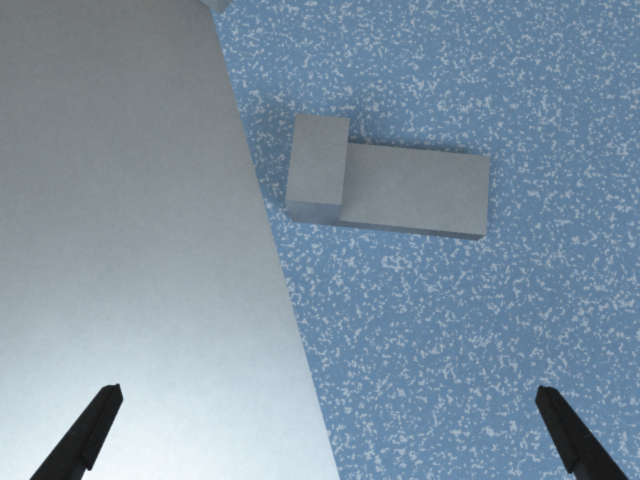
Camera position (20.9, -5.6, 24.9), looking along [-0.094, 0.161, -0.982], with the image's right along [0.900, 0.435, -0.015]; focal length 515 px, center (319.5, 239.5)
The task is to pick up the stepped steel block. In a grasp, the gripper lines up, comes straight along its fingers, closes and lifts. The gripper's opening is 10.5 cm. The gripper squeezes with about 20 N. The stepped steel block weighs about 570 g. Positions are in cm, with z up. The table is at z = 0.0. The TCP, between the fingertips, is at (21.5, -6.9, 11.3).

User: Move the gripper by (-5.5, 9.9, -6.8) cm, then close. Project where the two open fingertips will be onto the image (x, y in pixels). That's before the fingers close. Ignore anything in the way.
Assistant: (188, 99) and (436, 97)

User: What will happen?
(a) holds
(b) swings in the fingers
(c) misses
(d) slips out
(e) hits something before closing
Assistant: c

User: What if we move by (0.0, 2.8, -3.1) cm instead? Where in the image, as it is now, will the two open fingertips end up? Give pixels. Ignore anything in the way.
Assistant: (202, 300) and (530, 300)

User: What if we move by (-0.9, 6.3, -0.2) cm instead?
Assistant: (209, 166) and (587, 165)

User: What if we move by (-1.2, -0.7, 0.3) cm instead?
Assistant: (61, 396) and (485, 397)

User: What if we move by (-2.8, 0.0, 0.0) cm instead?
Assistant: (27, 341) and (432, 343)

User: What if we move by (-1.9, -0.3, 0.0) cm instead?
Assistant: (50, 370) and (460, 371)

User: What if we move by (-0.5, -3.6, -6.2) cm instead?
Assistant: (126, 459) and (417, 461)
